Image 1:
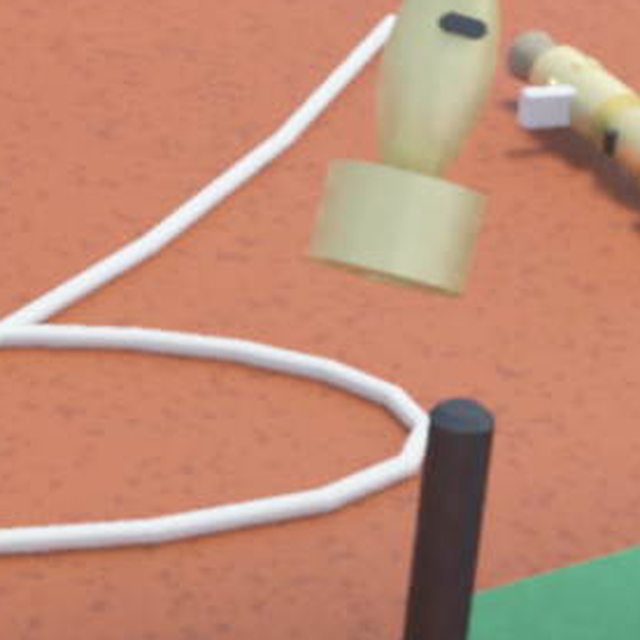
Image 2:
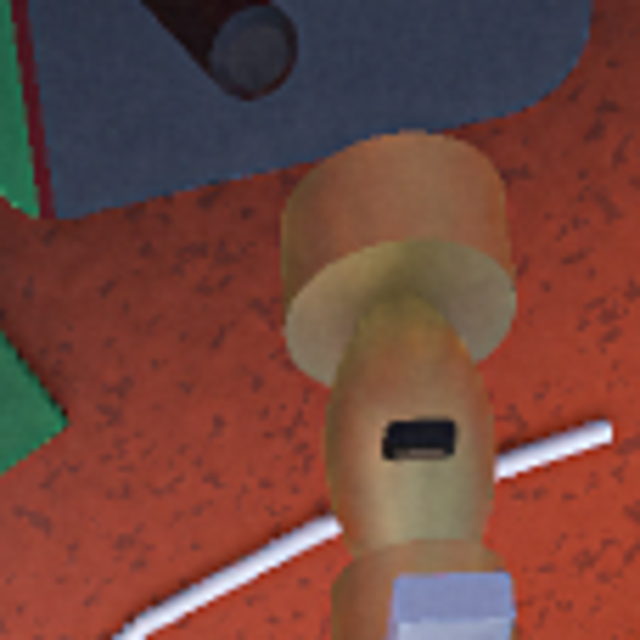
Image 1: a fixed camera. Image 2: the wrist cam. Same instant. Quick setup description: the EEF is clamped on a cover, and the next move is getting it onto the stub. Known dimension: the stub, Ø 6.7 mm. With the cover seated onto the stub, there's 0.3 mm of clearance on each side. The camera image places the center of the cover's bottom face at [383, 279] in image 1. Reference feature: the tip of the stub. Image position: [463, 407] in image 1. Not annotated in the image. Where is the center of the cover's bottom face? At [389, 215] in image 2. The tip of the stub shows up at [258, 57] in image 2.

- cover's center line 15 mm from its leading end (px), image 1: [420, 132]
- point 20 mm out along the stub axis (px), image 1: [486, 218]
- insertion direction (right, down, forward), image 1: [-0.07, 0.89, 0.45]
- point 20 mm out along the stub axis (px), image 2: [340, 136]
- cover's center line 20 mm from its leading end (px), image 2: [406, 430]
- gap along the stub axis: 9 mm
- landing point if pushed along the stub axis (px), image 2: [352, 178]
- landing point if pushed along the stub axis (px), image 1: [375, 359]

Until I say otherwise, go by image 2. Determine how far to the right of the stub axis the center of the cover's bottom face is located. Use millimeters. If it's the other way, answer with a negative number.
+9

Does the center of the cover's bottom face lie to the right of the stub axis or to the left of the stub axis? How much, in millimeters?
right, 9 mm

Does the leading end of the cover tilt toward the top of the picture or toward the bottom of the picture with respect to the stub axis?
up

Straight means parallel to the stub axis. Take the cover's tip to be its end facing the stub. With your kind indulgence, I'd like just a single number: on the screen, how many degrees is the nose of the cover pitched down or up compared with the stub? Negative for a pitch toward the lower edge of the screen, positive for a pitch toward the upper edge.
+26.3°

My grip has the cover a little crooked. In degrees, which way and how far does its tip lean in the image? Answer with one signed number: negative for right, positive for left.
-8.6°

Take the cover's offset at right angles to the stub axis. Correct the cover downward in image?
No

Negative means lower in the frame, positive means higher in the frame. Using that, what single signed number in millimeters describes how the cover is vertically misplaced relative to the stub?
-9 mm

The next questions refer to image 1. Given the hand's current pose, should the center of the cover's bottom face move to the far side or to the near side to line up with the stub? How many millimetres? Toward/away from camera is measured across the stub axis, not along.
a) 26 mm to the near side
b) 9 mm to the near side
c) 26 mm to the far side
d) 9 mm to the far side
b

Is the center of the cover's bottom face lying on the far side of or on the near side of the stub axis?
far side

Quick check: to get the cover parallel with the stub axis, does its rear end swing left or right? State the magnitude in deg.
left, 7.8°
